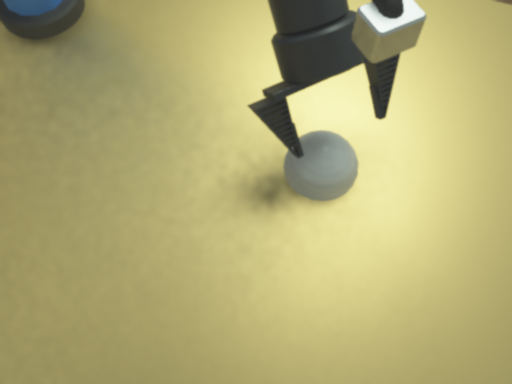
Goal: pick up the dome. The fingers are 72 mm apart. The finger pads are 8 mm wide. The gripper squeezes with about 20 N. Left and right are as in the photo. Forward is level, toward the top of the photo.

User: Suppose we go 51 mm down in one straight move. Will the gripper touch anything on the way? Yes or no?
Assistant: Yes
